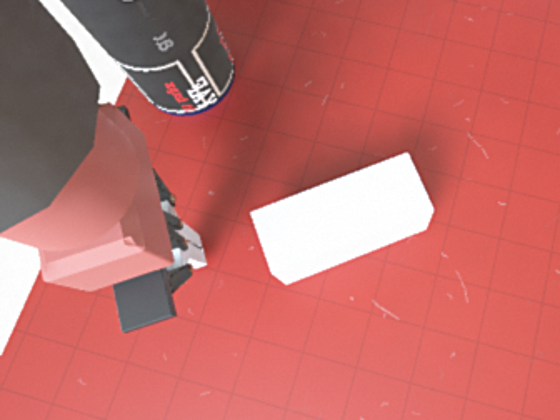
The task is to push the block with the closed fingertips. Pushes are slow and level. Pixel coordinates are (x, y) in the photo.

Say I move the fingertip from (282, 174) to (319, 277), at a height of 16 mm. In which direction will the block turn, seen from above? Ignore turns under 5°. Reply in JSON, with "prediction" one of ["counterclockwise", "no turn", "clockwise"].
{"prediction": "counterclockwise"}
